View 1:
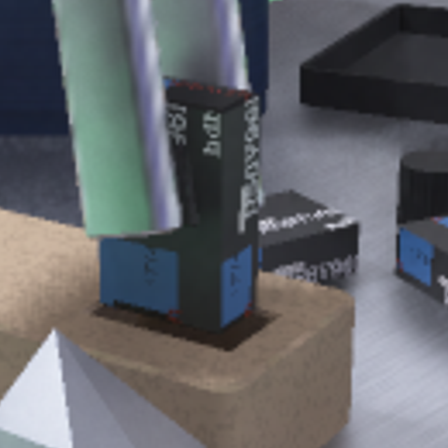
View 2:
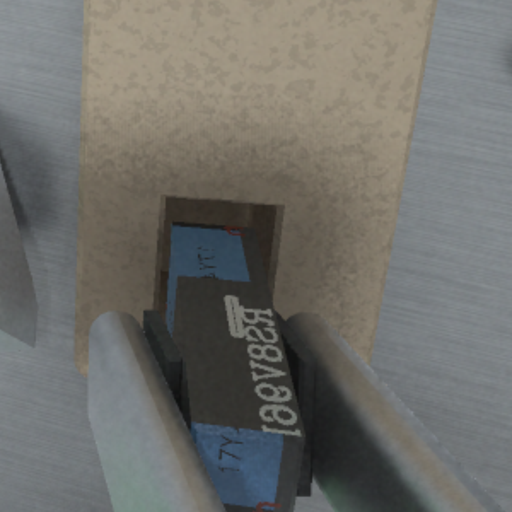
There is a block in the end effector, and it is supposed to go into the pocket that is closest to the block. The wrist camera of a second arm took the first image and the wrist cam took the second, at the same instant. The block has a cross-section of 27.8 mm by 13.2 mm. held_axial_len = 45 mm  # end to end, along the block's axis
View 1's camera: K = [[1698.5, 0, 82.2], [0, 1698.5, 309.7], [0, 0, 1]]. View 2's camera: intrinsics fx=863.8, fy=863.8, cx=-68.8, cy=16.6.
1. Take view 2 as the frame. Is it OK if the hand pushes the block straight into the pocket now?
Yes. It's lined up and straight, so push it straight in.
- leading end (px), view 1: [178, 309]
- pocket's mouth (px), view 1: [180, 313]
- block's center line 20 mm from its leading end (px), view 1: [177, 213]
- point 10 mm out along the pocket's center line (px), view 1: [180, 266]
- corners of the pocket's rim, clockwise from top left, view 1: [86, 310], [136, 280], [275, 315], [228, 349]
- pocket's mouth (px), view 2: [213, 283]
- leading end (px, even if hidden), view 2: [206, 289]
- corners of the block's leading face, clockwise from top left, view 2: [176, 222], [248, 228], [234, 353], [166, 346]
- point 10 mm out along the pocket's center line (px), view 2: [219, 322]
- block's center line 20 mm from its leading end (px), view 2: [218, 374]
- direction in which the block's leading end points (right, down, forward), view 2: [0.20, -0.36, 0.91]
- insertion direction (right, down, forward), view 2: [0.20, -0.36, 0.91]
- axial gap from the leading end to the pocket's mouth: 1 mm
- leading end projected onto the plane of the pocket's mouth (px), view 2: [205, 284]
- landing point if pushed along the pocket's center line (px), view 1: [178, 315]
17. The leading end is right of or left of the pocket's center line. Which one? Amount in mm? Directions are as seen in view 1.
0 mm
